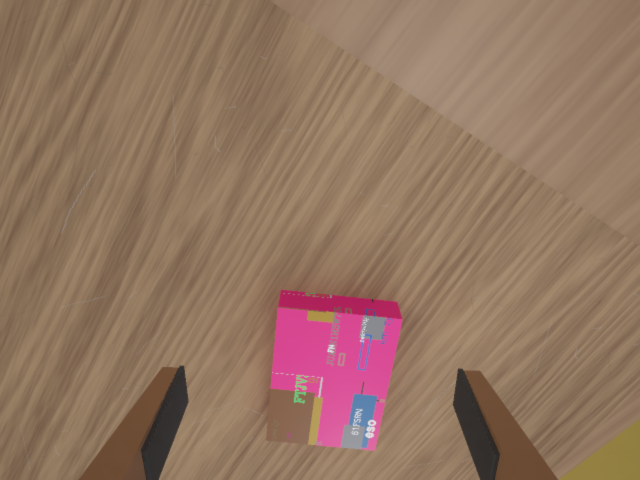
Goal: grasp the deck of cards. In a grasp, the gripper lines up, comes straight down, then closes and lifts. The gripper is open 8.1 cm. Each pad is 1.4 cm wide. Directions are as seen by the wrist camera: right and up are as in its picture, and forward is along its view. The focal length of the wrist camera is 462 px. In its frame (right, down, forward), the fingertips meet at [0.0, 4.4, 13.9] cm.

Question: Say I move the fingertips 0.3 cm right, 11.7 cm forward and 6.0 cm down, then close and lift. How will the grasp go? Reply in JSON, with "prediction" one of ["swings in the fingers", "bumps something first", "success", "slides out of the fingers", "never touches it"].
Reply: {"prediction": "success"}

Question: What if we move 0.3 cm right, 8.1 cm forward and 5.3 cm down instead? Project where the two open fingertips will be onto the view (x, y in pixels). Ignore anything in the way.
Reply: [240, 442] and [410, 444]

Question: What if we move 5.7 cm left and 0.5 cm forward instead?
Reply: [9, 378] and [267, 381]

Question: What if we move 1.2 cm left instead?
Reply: [147, 383] and [415, 386]

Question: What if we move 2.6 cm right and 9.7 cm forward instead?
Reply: [291, 324] and [449, 326]

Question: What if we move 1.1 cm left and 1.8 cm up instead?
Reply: [150, 323] and [418, 325]

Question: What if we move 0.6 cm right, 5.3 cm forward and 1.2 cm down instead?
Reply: [237, 373] and [432, 375]

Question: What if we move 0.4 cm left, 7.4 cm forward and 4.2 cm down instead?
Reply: [224, 425] and [399, 427]
